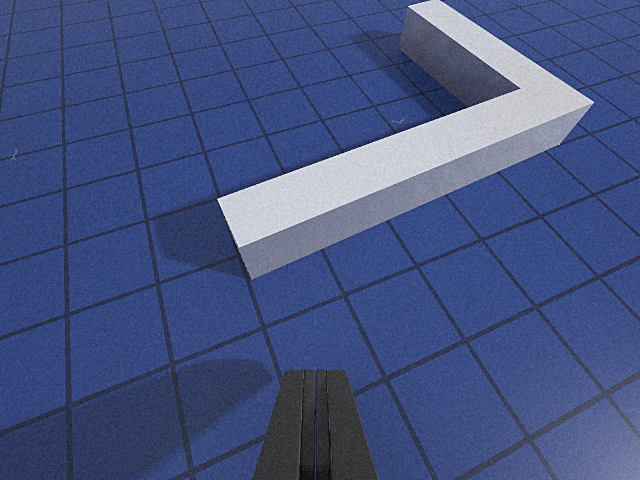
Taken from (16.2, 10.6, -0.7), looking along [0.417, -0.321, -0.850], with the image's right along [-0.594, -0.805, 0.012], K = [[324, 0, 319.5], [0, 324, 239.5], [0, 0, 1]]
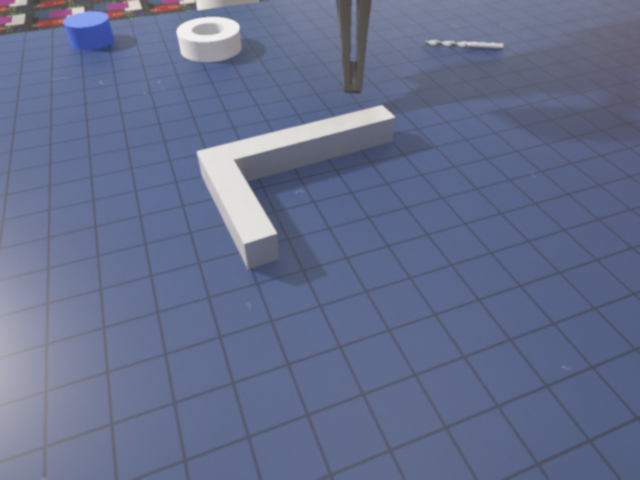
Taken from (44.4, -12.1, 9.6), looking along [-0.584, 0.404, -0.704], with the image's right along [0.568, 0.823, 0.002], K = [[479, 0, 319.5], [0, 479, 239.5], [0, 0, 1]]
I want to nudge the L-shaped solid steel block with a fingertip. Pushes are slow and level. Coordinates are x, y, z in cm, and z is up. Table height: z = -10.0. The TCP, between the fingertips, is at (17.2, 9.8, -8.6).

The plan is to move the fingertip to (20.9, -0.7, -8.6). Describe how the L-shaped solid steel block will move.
It slides along with almost no turn.

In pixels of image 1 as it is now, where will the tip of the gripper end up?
(481, 118)

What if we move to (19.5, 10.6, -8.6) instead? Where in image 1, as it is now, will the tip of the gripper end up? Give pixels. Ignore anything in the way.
(234, 318)

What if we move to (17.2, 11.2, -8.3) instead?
(260, 418)

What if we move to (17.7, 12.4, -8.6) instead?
(202, 433)
